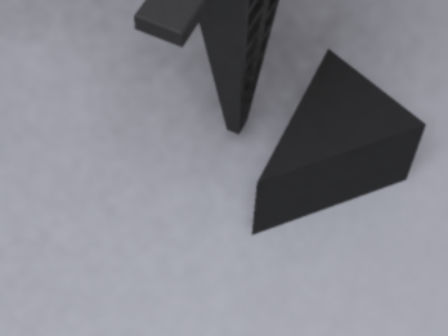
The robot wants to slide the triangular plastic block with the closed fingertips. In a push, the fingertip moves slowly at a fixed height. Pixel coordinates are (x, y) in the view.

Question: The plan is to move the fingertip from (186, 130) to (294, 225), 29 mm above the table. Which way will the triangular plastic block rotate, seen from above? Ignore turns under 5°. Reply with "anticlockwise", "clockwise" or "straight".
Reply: anticlockwise
